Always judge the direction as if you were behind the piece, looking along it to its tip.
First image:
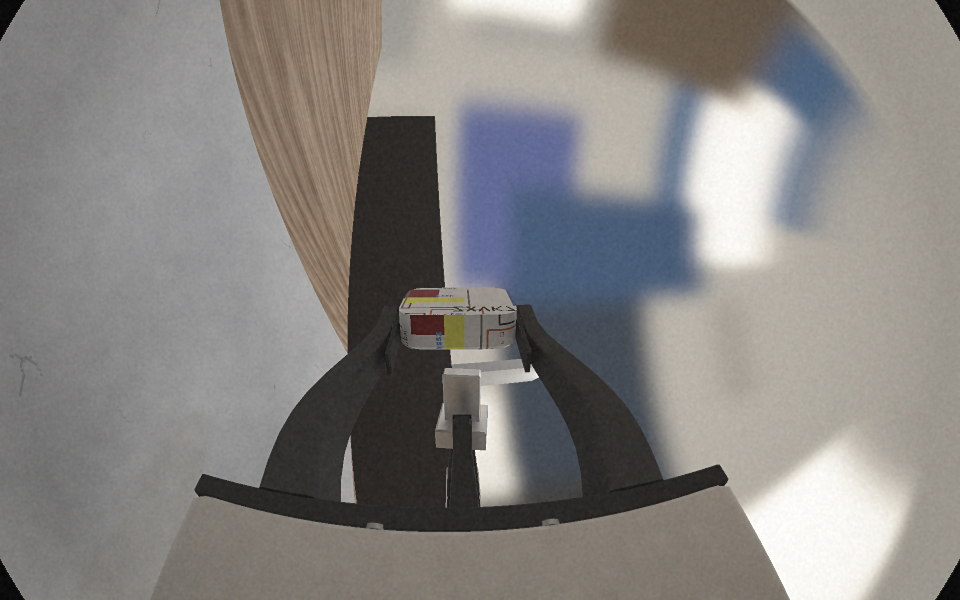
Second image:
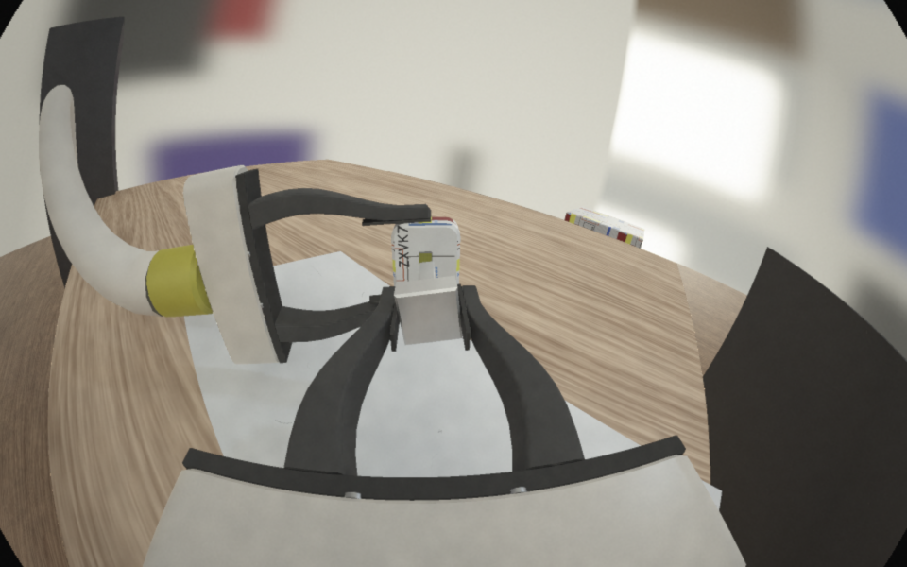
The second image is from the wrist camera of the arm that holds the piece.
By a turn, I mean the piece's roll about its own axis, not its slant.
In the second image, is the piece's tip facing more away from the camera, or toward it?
away
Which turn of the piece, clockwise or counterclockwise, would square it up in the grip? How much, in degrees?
clockwise, 6.8°
